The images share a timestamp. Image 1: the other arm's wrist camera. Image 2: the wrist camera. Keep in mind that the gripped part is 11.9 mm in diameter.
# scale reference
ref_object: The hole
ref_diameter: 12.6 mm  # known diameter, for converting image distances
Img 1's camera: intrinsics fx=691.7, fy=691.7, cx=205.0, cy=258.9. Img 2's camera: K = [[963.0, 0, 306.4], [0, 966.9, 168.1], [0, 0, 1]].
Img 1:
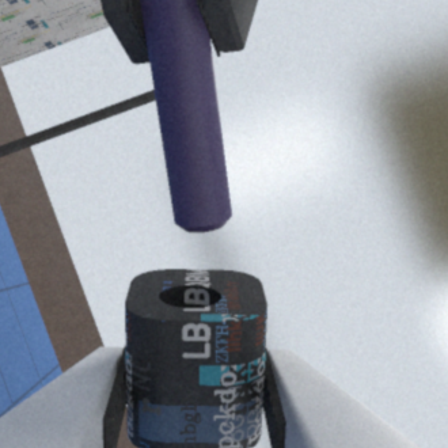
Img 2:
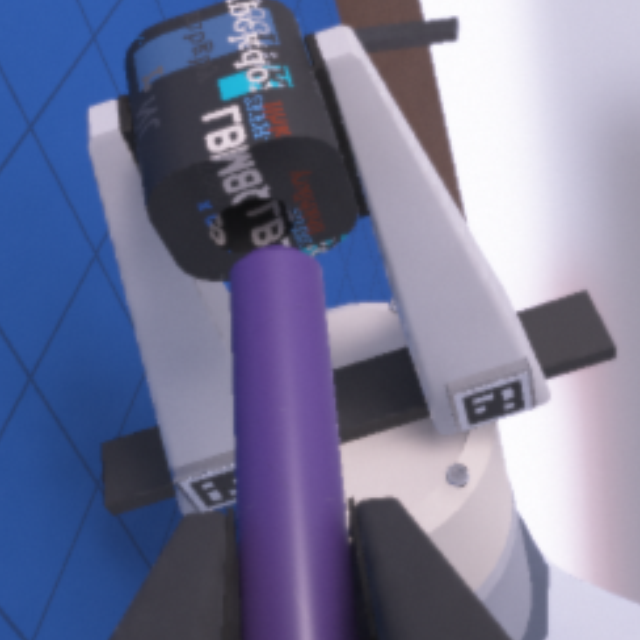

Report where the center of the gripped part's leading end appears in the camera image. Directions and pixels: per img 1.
(204, 226)
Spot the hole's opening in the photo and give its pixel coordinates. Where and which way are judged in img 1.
(190, 296)
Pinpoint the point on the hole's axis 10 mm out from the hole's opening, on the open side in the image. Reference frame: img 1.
(190, 248)
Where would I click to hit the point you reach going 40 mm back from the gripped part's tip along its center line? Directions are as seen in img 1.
(175, 20)
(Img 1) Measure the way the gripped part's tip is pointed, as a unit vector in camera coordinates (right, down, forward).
[0.13, 0.94, 0.32]
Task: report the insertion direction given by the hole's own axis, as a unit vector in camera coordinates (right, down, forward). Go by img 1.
[-0.02, 0.95, 0.31]
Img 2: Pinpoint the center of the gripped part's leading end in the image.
(274, 263)
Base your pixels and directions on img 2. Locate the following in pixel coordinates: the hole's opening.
(253, 226)
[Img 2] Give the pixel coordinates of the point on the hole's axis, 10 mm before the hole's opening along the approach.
(266, 284)
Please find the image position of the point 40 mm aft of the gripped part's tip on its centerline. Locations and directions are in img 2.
(296, 594)
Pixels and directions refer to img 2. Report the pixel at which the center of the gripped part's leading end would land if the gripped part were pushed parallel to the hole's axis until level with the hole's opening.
(257, 190)
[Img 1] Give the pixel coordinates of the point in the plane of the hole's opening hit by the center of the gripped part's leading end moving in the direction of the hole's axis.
(203, 283)
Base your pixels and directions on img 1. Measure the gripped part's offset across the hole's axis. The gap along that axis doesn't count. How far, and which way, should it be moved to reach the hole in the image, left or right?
2.6 mm left
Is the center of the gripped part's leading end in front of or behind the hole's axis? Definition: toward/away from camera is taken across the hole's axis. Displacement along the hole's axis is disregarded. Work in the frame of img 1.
behind
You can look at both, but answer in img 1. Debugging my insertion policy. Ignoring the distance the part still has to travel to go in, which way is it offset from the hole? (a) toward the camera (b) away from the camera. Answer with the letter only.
b
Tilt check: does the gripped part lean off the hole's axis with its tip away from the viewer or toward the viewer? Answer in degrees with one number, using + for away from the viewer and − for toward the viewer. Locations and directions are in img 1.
1
